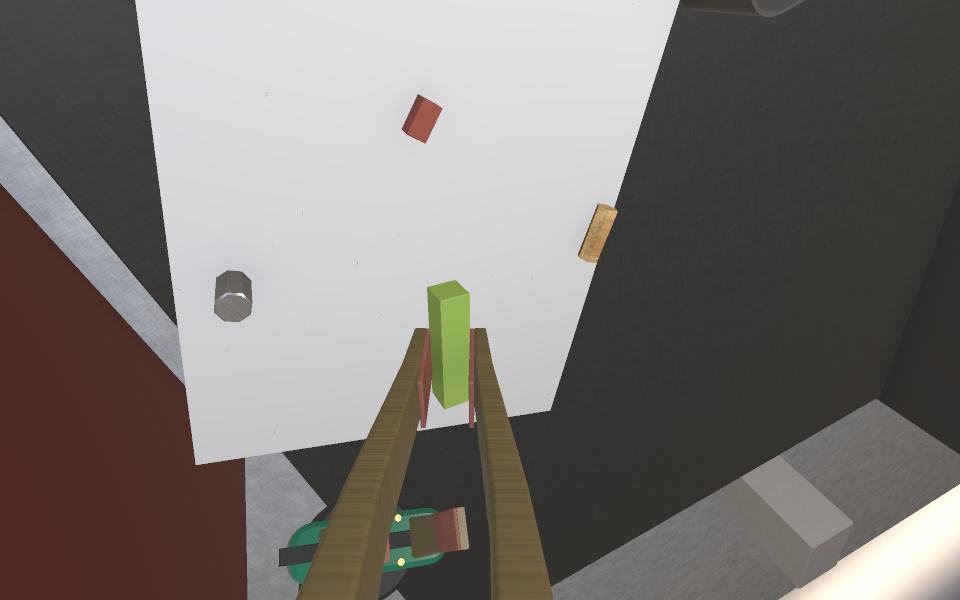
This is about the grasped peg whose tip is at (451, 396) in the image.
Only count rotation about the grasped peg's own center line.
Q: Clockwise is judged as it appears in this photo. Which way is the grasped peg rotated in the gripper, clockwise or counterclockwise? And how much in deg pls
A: counterclockwise, 29°
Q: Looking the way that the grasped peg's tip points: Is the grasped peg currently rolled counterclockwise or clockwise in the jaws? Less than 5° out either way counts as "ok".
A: counterclockwise
